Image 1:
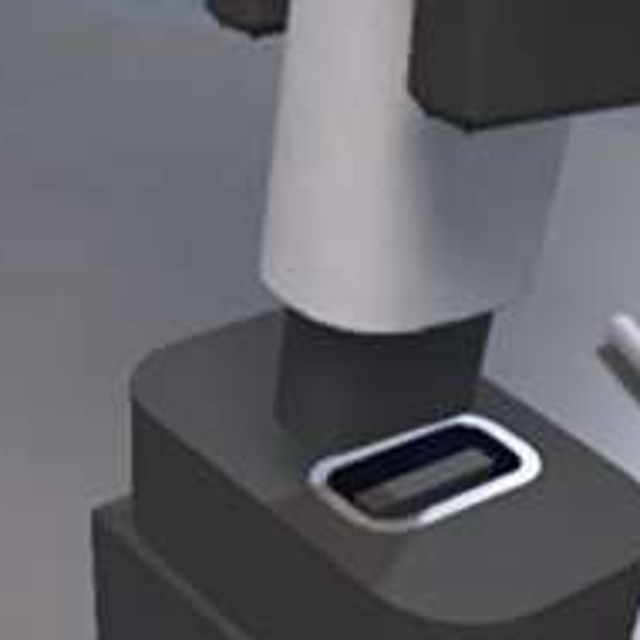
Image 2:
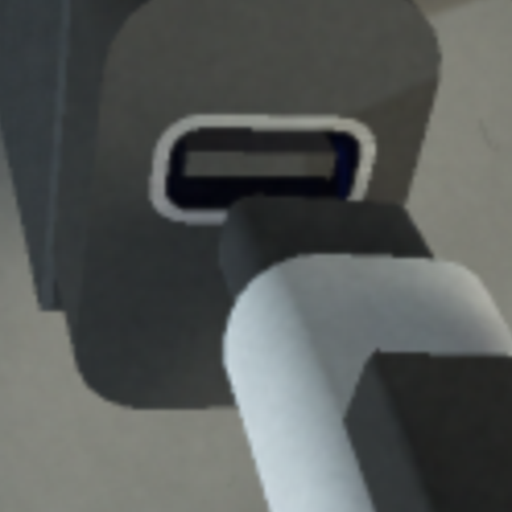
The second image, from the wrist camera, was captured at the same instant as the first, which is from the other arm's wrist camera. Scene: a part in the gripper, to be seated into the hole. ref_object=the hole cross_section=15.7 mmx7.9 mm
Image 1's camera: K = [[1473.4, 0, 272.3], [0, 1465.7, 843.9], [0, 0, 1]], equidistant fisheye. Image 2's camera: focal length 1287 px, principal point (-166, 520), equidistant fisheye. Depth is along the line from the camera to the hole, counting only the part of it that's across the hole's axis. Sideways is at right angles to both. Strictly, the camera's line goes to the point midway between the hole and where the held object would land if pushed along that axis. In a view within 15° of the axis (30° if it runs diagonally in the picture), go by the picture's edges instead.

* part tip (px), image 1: (374, 411)
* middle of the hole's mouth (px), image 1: (426, 470)
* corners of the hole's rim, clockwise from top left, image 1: (312, 476), (467, 417), (536, 464), (381, 530)
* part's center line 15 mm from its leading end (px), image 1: (406, 231)
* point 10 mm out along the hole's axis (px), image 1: (442, 356)
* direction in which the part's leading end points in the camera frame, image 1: [-0.10, 0.63, 0.77]
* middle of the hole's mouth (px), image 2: (264, 170)
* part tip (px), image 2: (314, 237)
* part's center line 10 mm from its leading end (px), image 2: (351, 316)
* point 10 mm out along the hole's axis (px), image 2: (300, 248)
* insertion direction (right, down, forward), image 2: [-0.02, -0.76, 0.65]
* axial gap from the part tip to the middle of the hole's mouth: 4.8 mm
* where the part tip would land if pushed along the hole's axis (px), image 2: (297, 200)
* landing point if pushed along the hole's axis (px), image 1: (368, 464)
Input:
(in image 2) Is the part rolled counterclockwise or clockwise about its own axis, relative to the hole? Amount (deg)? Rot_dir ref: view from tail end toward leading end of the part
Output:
1° clockwise
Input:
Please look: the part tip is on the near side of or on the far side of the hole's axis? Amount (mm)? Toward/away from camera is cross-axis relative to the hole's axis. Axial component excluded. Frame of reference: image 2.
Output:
4.2 mm to the far side
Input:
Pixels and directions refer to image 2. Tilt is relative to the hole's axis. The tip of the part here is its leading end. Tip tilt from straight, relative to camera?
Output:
4° away from the camera.
